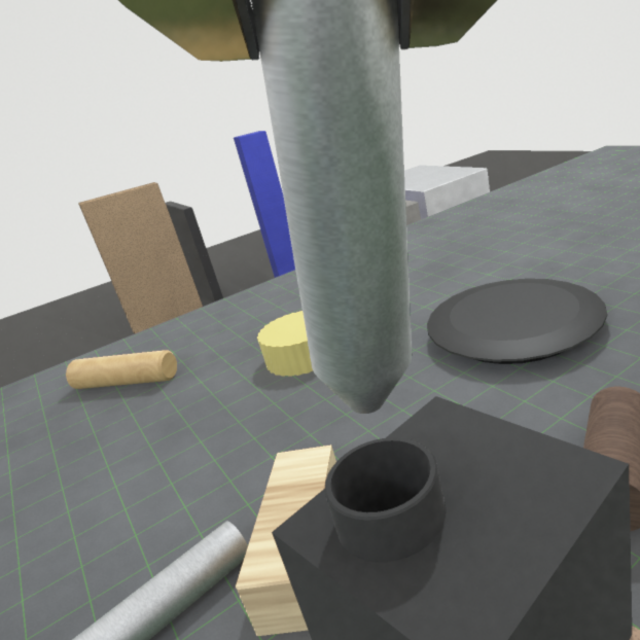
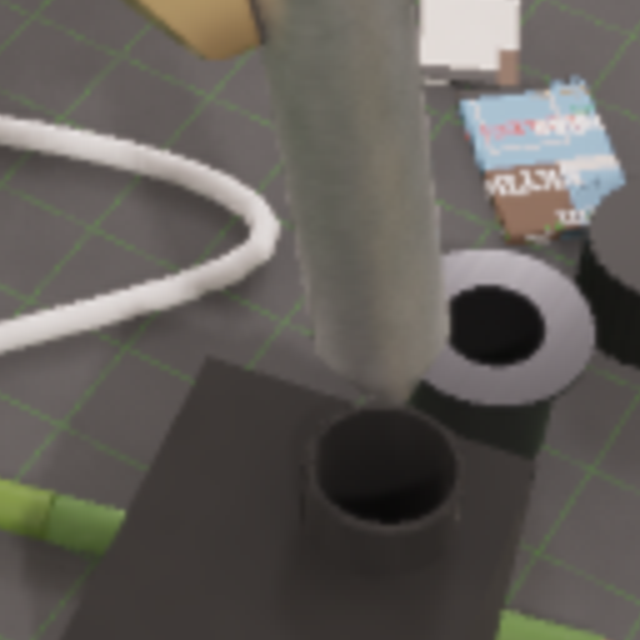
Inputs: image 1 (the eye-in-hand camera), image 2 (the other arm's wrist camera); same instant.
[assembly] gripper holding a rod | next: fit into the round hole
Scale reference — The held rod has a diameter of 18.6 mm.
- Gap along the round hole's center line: 18.3 mm
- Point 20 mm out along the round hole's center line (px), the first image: (360, 394)
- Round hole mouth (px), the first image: (380, 473)
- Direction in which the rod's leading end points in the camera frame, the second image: [0.12, 0.61, 0.78]
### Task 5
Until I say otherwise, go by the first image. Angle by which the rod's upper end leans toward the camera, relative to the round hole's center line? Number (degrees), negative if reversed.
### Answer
9.8
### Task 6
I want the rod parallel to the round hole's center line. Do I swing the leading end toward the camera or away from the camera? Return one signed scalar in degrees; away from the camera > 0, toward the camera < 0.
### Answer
-9.8
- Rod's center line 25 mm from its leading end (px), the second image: (370, 255)
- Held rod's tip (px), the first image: (366, 401)
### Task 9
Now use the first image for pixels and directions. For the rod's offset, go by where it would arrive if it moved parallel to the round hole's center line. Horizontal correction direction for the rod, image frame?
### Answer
left
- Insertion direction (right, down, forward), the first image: [0.18, 0.90, 0.40]
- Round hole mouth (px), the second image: (385, 465)
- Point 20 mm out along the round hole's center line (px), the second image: (397, 379)
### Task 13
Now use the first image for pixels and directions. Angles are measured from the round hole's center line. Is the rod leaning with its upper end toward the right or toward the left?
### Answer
Its upper end is leaning toward the right.
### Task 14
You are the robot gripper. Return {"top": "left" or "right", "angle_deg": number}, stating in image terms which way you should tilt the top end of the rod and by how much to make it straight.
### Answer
{"top": "left", "angle_deg": 6.0}
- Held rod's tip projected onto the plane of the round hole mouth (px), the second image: (379, 465)
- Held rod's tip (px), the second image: (389, 387)
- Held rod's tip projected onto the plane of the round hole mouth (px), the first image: (384, 473)
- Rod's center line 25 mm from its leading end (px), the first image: (355, 292)
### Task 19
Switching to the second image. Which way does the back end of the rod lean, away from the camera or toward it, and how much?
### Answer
Away from the camera, 3.5 degrees.
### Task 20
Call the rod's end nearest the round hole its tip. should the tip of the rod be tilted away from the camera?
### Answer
yes
